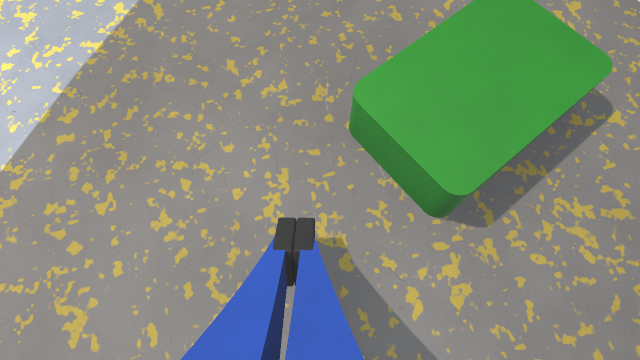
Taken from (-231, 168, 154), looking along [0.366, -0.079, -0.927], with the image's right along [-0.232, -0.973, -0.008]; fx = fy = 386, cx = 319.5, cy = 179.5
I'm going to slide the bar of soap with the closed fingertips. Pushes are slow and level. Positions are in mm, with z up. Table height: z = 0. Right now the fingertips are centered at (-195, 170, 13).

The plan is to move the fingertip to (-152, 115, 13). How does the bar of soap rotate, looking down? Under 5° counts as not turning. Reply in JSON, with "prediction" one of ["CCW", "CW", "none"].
{"prediction": "CW"}

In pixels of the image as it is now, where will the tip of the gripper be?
(401, 109)

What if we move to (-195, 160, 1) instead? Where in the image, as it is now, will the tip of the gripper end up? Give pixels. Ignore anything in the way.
(322, 236)

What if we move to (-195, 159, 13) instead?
(325, 228)

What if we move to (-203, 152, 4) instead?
(347, 248)
